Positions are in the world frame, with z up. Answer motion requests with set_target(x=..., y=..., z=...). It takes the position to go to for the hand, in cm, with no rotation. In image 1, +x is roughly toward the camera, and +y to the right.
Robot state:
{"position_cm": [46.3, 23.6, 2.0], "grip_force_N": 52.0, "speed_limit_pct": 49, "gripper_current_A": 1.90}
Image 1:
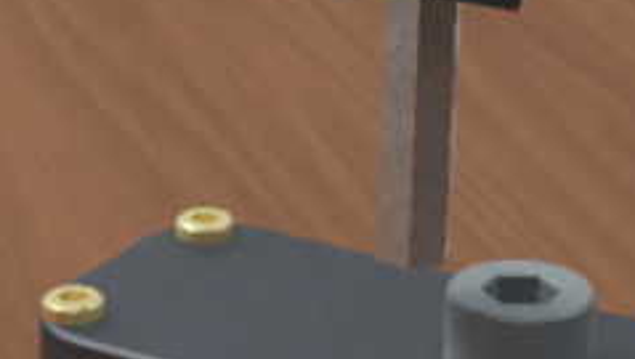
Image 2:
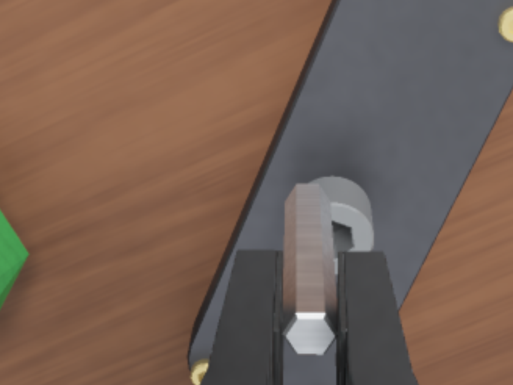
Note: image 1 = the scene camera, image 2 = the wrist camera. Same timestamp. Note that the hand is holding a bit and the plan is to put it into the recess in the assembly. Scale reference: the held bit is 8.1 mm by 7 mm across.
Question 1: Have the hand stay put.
set_target(x=46.3, y=23.6, z=2.0)
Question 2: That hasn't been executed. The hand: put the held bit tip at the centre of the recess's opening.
set_target(x=45.9, y=24.7, z=1.5)
